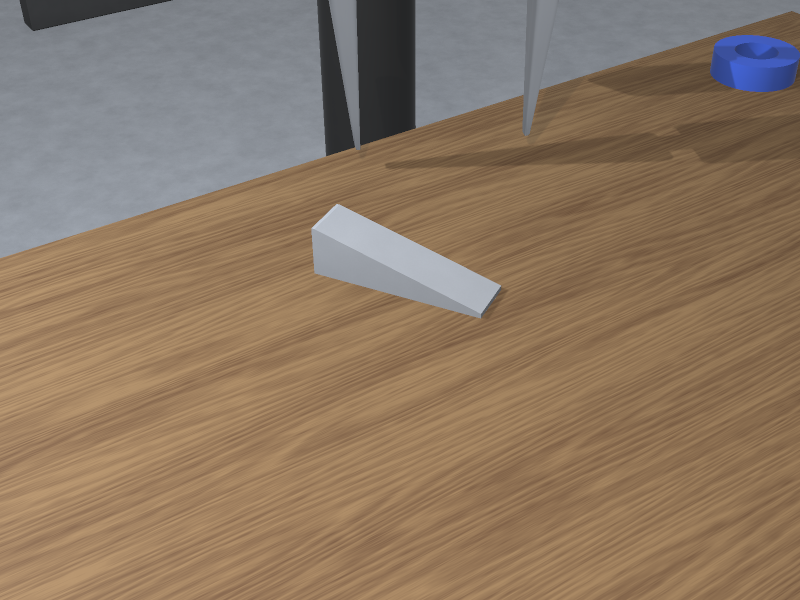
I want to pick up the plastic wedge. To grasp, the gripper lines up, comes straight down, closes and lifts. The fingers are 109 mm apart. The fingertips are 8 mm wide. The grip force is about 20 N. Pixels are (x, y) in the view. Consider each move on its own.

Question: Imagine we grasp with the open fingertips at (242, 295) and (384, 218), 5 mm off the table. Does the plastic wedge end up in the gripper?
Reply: No

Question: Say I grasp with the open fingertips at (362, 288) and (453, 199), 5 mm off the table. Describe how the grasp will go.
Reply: It's held firmly, and lifts cleanly.

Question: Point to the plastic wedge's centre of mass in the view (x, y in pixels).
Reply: (383, 260)
